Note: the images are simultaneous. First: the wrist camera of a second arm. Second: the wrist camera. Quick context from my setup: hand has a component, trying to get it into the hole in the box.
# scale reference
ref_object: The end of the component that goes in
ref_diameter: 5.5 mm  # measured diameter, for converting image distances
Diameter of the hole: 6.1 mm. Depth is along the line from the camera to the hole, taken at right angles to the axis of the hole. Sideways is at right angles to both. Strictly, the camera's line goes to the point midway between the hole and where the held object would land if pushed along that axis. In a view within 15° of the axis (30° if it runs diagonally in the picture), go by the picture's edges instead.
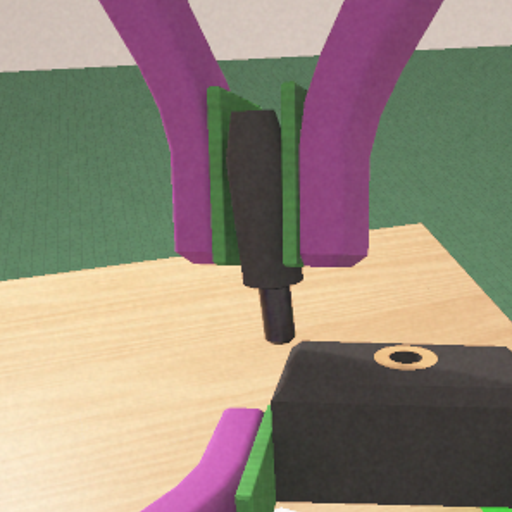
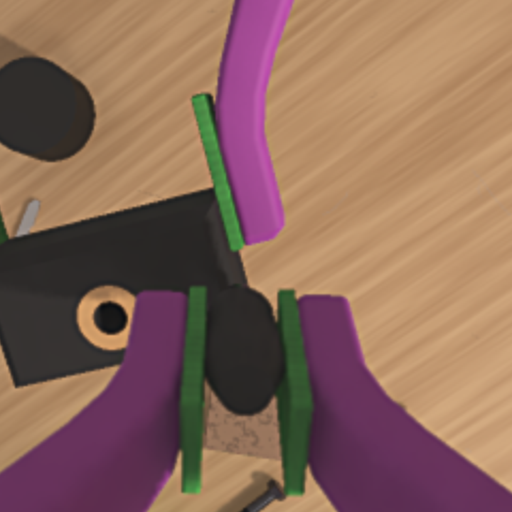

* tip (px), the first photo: [280, 341]
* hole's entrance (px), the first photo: [405, 357]
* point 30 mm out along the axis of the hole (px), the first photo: [413, 182]
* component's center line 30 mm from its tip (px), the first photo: [259, 164]
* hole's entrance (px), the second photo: [110, 318]
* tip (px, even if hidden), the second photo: [238, 298]
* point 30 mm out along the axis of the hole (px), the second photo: [63, 389]
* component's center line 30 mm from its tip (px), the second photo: [243, 365]
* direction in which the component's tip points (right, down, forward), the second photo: [0.01, -0.26, 0.96]
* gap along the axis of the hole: 2.0 mm
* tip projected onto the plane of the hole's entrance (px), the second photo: [239, 294]
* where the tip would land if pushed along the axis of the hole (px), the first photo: [281, 351]
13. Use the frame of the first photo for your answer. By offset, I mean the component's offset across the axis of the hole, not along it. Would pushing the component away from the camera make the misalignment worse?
Yes
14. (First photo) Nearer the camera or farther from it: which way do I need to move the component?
Nearer the camera.
